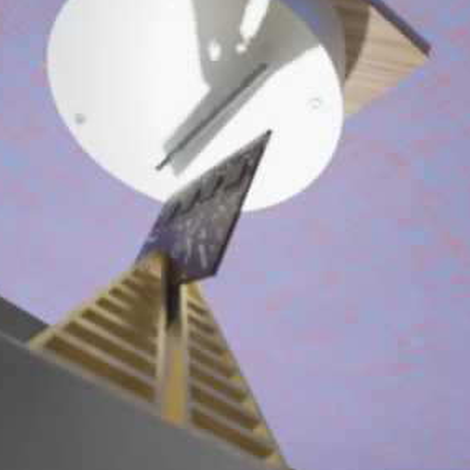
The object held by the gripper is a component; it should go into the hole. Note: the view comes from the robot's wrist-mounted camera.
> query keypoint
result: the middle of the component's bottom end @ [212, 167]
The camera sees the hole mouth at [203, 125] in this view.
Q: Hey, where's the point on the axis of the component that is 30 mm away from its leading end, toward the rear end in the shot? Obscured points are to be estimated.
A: [176, 244]
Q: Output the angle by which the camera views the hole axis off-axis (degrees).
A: 42 deg
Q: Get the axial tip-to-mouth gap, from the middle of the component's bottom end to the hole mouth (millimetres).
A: 13.4 mm
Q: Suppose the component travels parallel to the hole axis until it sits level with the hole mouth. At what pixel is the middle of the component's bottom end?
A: [222, 141]
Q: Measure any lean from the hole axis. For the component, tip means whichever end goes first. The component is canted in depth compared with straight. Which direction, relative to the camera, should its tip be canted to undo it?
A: Away from the camera
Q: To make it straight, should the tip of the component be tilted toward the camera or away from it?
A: The tip should be tilted 11° away from the camera.
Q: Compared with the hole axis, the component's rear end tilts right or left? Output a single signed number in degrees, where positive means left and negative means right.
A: 5
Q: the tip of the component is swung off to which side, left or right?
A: right
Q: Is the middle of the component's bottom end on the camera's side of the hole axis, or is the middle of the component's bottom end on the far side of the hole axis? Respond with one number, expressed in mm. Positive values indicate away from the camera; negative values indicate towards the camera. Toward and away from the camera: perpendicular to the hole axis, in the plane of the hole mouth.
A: 4.2
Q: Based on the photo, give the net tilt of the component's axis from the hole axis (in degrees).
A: 12 deg
